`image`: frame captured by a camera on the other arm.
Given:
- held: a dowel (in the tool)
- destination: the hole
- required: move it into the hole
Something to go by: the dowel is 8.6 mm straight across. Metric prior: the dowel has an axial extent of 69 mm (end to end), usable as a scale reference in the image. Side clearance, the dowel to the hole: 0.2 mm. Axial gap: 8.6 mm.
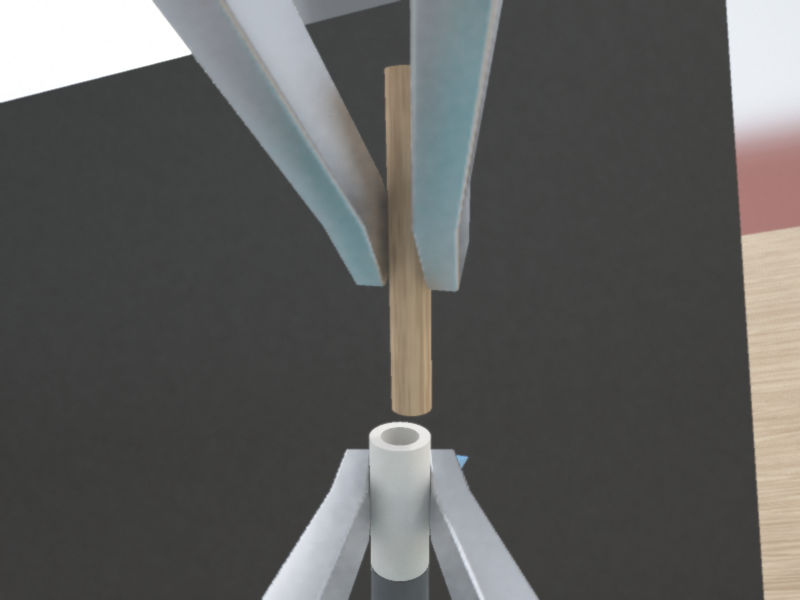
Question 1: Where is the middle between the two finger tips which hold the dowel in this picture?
x=412, y=261

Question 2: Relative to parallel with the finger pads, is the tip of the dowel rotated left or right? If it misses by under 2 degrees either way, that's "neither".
neither

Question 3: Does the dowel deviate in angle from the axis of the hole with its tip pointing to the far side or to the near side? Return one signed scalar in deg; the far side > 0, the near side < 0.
0

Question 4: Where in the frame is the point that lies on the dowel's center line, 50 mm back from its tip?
x=408, y=173

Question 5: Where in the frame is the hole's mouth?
x=399, y=435

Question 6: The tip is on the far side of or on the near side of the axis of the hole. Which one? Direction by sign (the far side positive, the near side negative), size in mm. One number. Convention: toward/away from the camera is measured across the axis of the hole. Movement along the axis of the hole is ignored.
-3.3

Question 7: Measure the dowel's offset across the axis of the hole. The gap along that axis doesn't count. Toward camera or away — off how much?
3.3 mm toward the camera.

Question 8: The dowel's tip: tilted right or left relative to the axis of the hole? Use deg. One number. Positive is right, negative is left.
1

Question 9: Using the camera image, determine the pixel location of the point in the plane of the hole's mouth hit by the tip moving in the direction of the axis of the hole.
x=411, y=443

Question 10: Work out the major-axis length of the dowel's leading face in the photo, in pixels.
39 px

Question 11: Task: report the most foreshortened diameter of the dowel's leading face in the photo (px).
16 px
